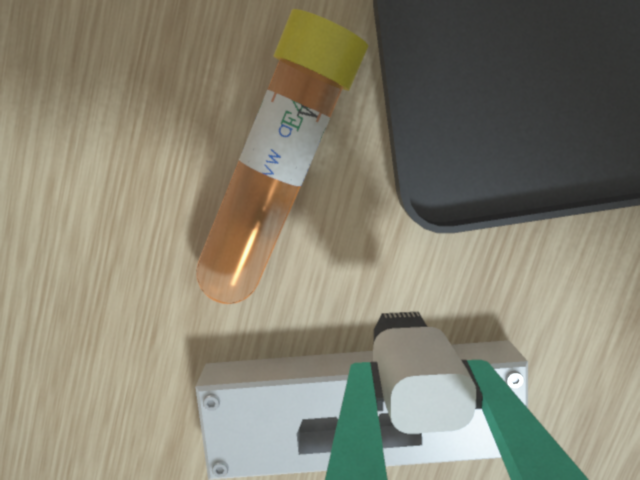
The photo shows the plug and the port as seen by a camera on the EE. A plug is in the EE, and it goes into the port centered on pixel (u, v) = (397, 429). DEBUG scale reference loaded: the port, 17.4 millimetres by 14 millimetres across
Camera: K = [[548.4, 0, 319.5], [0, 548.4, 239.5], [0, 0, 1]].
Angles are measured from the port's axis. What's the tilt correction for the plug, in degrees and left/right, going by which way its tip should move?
2° right
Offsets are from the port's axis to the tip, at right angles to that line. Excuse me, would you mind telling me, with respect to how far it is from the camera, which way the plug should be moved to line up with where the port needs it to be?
Farther from the camera
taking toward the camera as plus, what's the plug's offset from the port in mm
+41.1 mm
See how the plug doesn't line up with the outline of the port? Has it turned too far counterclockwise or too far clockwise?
clockwise
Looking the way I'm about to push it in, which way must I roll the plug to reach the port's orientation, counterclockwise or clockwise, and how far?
Counterclockwise, 3°.
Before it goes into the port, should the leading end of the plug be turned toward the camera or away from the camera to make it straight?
away
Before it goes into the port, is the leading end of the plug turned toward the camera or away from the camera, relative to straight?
toward
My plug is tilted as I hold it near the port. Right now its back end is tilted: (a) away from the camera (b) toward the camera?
a
